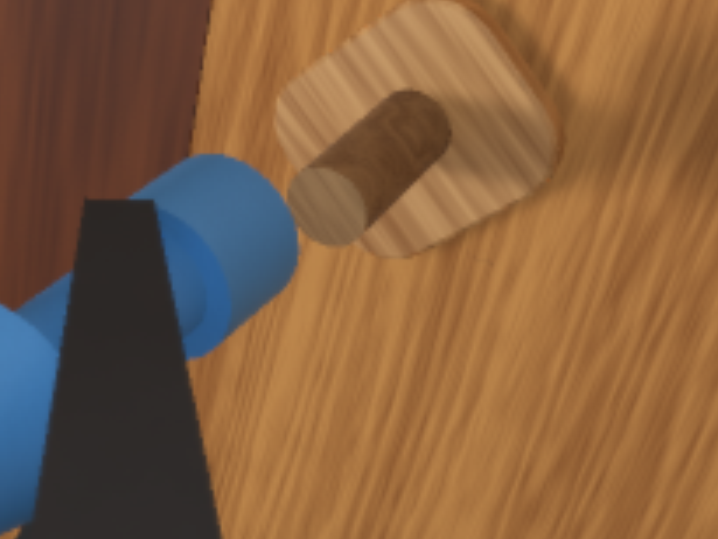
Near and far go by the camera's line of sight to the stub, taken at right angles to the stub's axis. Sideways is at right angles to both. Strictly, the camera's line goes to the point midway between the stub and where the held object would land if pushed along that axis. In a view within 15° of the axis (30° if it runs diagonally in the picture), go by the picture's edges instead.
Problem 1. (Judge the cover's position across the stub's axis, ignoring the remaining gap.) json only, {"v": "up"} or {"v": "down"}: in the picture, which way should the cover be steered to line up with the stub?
{"v": "down"}
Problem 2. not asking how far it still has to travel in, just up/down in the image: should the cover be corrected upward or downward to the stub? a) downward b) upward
a
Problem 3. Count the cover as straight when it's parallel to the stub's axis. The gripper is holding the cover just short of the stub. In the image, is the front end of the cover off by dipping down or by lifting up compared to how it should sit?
down
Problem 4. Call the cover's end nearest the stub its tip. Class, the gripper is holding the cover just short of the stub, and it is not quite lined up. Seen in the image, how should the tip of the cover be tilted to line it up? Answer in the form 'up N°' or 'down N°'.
up 2°
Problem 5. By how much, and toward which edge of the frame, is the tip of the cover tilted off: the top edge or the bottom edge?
2° toward the bottom edge
